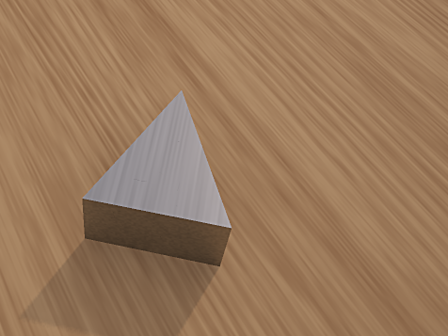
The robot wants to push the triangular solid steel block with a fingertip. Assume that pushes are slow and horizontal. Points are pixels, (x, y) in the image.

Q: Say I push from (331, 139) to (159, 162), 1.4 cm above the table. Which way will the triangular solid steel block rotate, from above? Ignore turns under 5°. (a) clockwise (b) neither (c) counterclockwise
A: c
